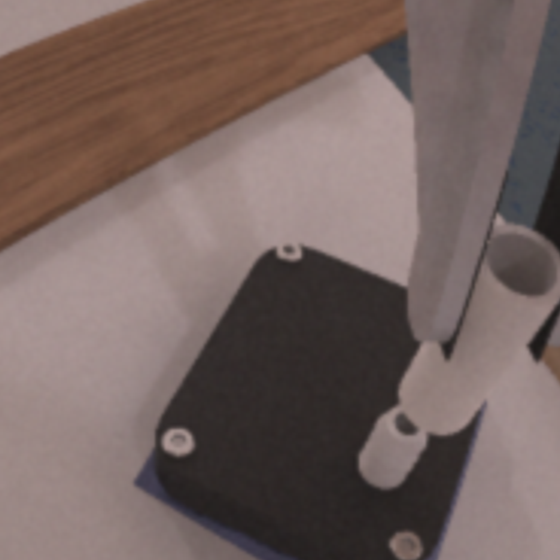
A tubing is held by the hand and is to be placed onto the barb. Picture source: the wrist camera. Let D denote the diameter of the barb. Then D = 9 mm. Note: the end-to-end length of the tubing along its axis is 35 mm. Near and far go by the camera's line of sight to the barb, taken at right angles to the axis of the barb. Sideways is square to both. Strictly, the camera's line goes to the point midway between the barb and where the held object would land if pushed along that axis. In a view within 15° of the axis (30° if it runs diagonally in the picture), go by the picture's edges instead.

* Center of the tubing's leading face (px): (436, 399)
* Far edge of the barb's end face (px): (416, 408)
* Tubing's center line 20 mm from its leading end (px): (481, 329)
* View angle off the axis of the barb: 36°
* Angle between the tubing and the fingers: 17°
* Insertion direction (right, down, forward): [-0.05, 0.59, 0.81]
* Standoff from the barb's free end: 7.9 mm
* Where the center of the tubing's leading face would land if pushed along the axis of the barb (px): (420, 425)
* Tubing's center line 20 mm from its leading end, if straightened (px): (482, 320)
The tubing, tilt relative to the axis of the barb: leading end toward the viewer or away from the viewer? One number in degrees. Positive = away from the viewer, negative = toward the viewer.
5
